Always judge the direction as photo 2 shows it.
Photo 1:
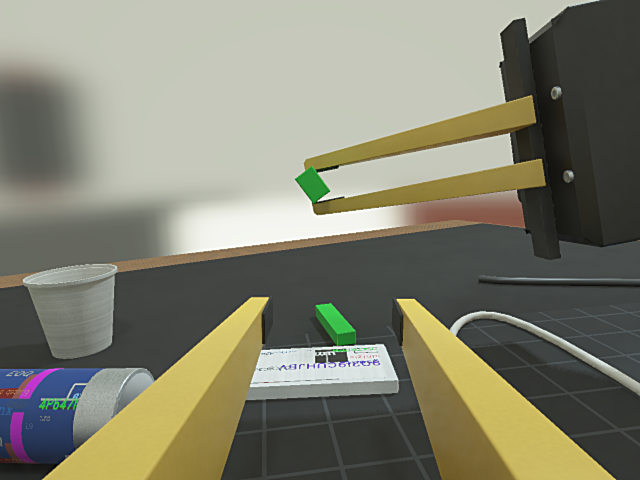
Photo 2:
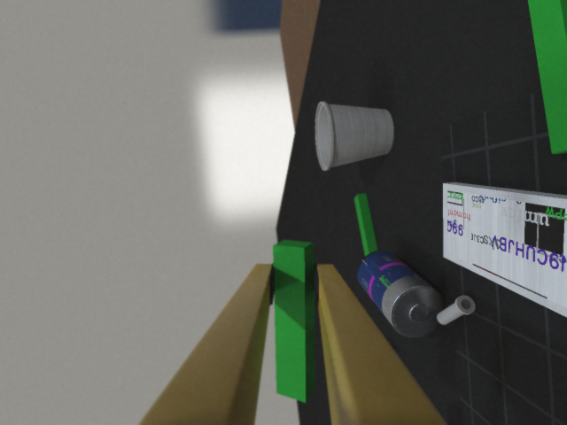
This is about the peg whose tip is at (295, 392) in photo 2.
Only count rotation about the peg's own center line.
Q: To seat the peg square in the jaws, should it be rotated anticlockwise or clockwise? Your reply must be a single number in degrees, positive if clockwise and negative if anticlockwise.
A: -25

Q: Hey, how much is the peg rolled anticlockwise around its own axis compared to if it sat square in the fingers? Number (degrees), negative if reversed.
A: -25
